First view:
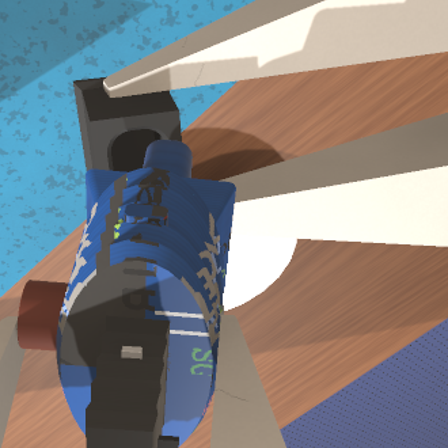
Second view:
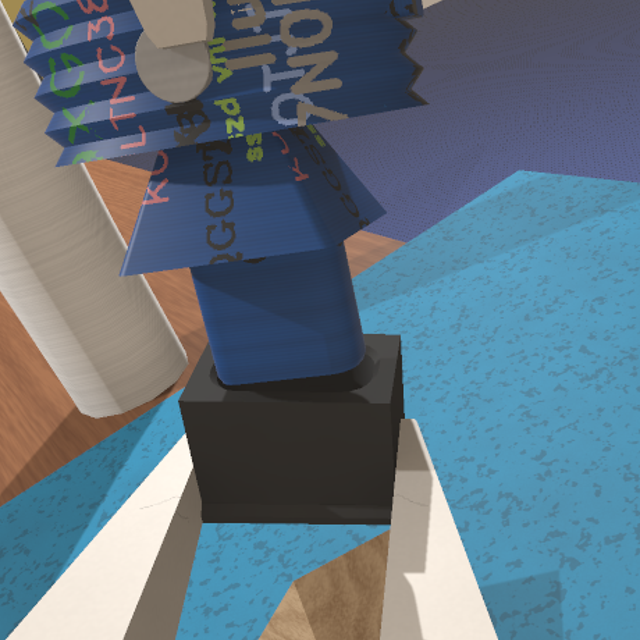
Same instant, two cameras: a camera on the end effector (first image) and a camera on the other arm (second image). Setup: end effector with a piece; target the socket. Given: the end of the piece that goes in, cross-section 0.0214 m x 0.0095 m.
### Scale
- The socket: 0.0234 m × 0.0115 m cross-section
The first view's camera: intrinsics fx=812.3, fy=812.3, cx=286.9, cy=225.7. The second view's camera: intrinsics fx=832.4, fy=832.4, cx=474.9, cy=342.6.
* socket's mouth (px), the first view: [142, 182]
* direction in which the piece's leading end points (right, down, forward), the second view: [0.16, 0.95, 0.28]
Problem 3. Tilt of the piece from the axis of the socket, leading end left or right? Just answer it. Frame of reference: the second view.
right
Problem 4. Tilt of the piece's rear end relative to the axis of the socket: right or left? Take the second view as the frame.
left
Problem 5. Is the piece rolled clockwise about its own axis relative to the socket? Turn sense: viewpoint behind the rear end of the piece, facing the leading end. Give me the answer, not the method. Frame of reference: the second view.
yes
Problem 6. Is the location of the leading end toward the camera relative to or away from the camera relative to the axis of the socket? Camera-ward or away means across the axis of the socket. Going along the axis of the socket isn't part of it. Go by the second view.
toward
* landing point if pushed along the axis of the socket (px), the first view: [166, 174]
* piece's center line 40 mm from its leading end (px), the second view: [226, 82]
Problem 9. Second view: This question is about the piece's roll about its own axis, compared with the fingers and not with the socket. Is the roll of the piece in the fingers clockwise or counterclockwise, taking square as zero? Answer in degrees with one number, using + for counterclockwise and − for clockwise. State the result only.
-7
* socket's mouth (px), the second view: [296, 365]
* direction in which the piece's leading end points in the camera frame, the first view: [-0.02, -0.63, 0.78]
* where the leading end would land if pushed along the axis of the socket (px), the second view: [296, 385]
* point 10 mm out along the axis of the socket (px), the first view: [150, 202]
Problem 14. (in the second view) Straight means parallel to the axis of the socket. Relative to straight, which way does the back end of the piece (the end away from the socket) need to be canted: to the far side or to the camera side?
Camera side
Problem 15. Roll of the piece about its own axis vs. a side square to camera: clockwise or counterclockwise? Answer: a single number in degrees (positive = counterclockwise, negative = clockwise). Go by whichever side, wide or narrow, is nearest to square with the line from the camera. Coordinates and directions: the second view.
-24
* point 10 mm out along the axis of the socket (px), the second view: [288, 308]
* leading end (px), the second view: [293, 369]
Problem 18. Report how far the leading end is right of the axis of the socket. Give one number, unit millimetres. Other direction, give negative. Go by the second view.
-0.4
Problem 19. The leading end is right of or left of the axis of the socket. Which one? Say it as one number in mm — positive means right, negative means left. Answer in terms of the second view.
-0.4
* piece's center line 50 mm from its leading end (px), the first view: [139, 357]
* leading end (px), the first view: [168, 180]
